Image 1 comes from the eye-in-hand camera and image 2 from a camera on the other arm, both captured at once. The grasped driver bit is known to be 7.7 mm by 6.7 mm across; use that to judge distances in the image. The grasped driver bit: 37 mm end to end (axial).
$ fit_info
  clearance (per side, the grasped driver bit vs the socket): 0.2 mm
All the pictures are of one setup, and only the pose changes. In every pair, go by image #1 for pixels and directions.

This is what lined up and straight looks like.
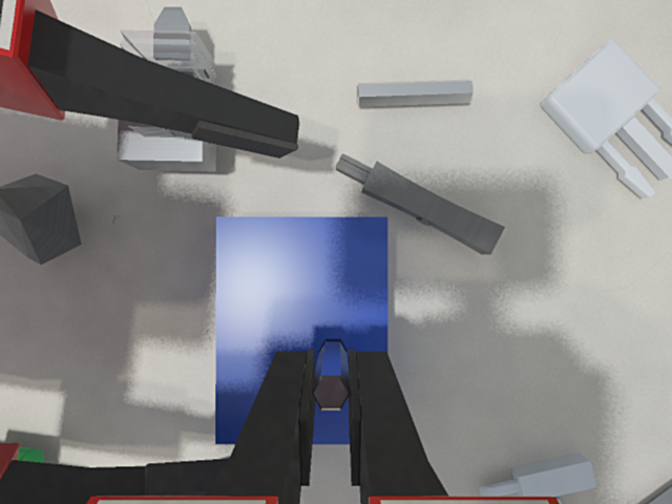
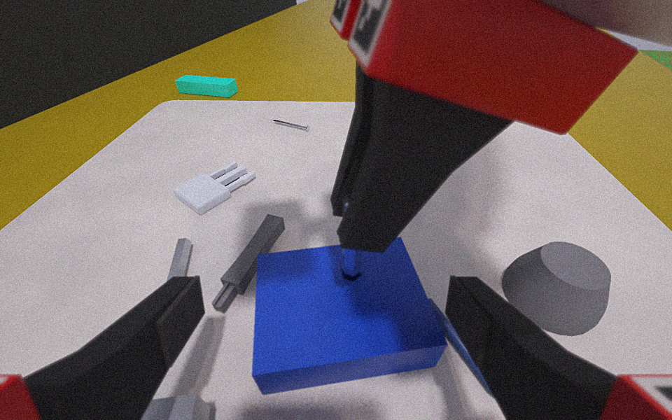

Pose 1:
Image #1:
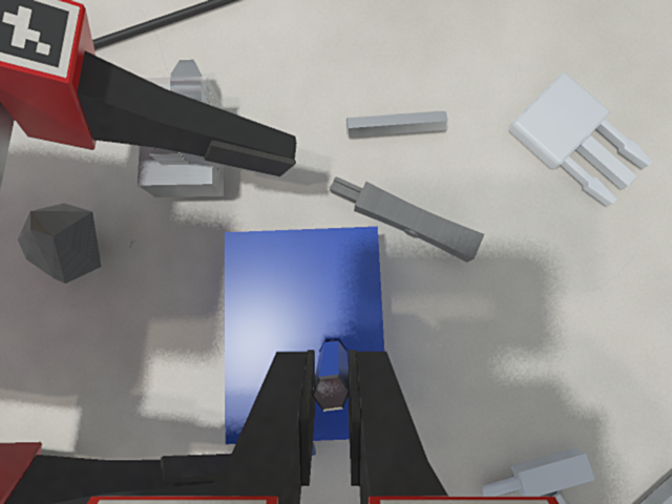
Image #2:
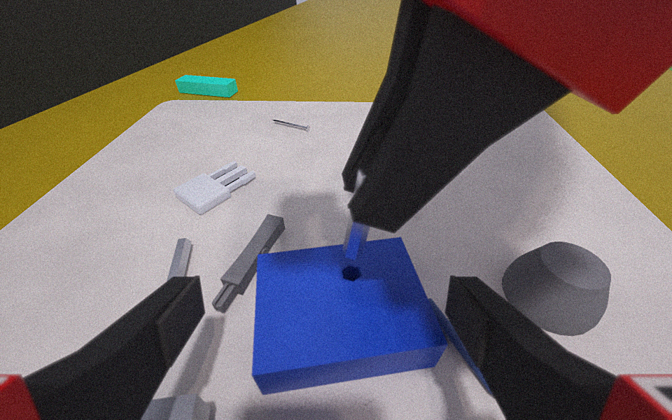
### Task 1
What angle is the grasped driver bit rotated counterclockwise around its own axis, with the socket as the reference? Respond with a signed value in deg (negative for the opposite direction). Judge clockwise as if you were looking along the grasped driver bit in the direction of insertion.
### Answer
+5

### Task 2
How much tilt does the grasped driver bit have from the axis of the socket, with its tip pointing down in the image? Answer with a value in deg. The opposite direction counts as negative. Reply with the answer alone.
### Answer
-8

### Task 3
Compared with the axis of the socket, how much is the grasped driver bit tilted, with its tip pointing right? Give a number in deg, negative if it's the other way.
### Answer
0

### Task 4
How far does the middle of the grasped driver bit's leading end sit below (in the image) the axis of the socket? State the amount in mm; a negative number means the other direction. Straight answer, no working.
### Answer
0.0

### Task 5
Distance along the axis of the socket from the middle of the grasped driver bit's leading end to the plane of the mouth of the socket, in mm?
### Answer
12.5 mm

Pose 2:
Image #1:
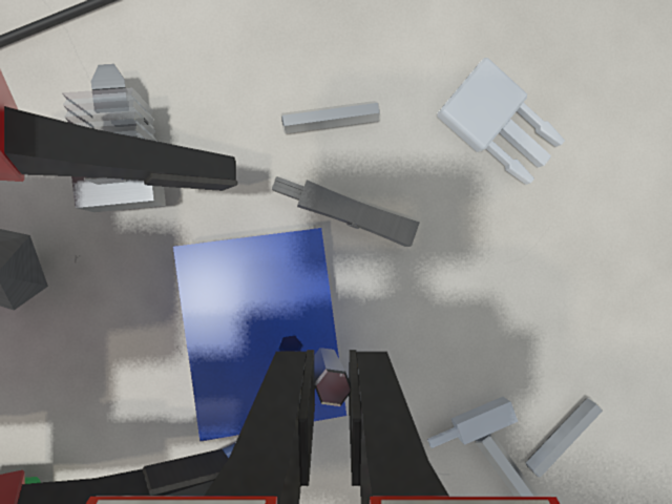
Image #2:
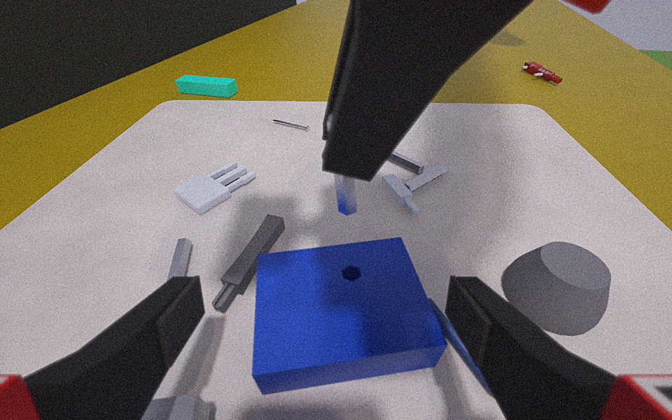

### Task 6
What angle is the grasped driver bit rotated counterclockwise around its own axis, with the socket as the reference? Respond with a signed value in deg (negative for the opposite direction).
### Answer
-17

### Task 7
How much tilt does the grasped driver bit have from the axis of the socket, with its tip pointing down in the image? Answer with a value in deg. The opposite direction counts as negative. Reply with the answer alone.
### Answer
+5

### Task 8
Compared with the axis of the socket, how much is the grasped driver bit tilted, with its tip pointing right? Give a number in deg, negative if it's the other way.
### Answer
+2

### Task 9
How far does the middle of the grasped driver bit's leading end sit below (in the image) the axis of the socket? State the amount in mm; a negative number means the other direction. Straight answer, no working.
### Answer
-1.2

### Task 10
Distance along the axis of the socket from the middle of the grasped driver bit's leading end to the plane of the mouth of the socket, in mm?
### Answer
26.2 mm

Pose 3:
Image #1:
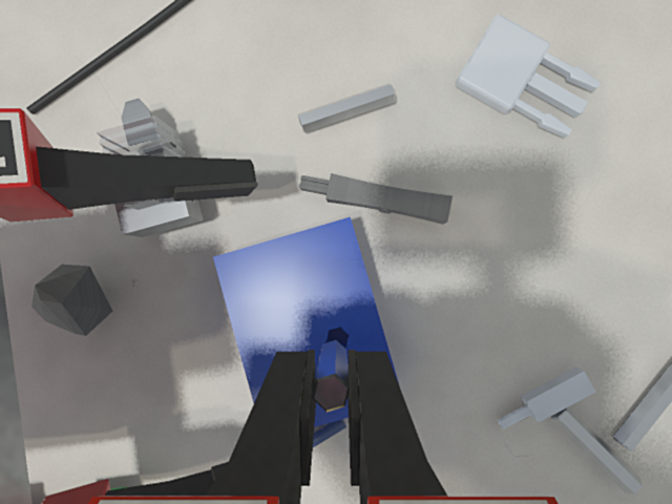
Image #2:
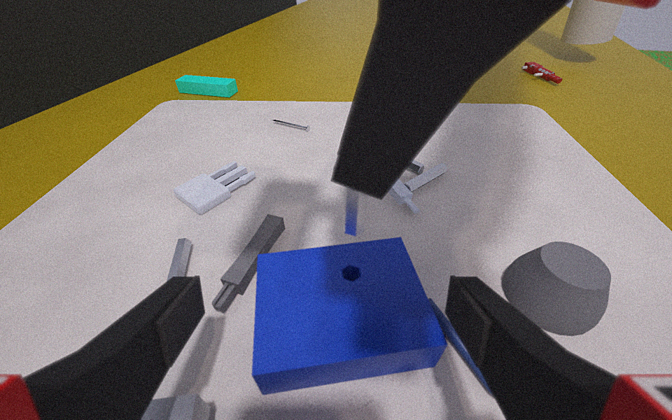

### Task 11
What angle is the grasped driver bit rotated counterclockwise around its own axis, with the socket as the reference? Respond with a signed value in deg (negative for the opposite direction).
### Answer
+1

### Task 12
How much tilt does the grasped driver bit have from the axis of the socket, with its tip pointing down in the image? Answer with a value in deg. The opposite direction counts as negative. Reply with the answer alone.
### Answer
-1

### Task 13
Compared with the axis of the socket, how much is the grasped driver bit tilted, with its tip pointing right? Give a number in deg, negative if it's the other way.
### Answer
-3

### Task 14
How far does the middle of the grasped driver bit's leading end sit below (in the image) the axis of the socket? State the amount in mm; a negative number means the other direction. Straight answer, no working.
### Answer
0.0

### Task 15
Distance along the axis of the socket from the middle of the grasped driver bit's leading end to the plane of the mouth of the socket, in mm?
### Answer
25.2 mm
